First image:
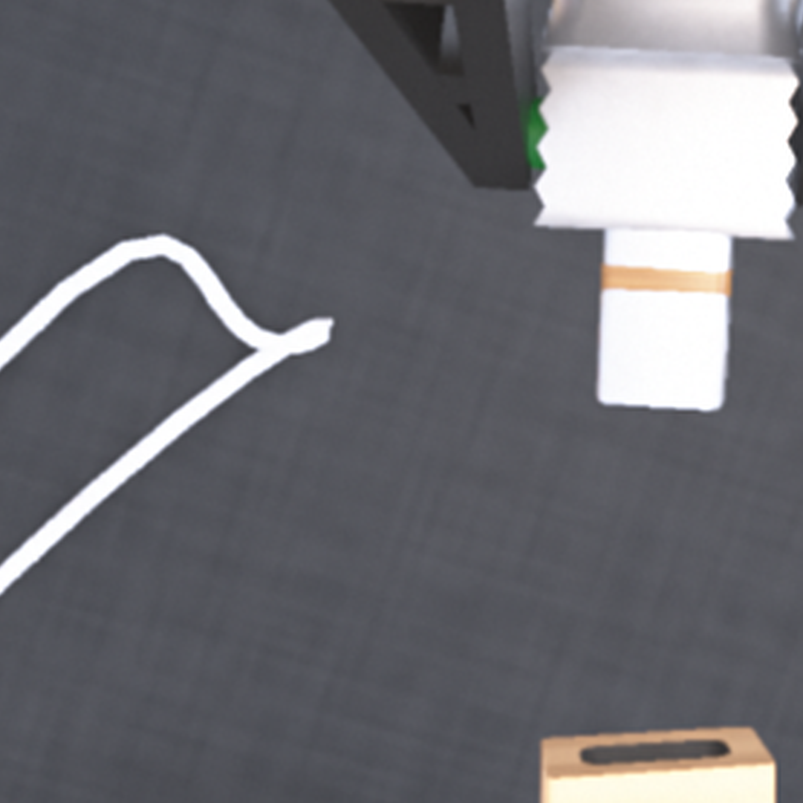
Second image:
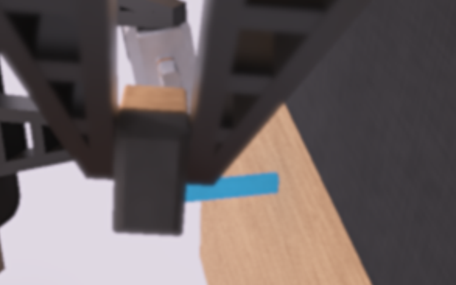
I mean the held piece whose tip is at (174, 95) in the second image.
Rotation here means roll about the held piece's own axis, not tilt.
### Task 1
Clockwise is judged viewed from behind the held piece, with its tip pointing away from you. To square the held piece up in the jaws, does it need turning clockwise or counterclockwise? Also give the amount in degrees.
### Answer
counterclockwise, 8°

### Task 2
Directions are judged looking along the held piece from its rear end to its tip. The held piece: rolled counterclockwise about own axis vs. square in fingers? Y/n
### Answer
no
